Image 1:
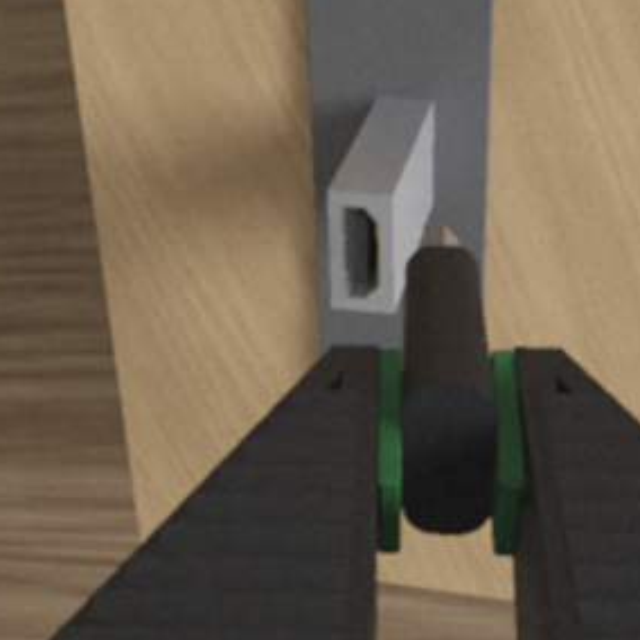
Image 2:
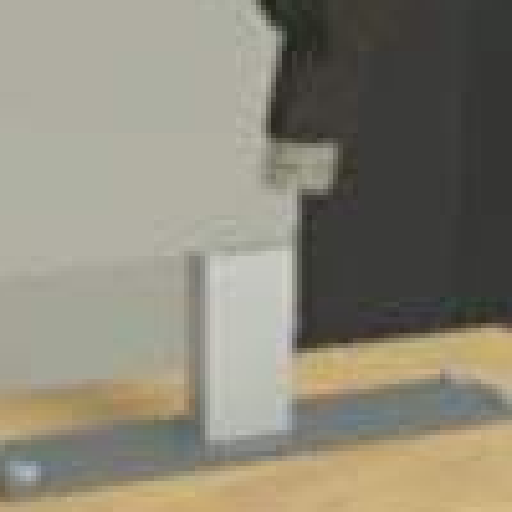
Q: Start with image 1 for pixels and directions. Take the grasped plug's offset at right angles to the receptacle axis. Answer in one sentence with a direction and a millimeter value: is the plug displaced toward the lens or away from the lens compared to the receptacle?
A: It is displaced 8.7 mm toward the lens.

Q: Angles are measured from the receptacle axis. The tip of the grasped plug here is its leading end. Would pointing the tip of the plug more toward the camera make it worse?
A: No

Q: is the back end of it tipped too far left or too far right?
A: right

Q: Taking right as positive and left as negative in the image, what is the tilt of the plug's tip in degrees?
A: -7°

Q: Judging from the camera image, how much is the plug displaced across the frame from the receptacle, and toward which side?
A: 10.7 mm toward the right

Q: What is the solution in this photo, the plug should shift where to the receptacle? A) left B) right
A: A
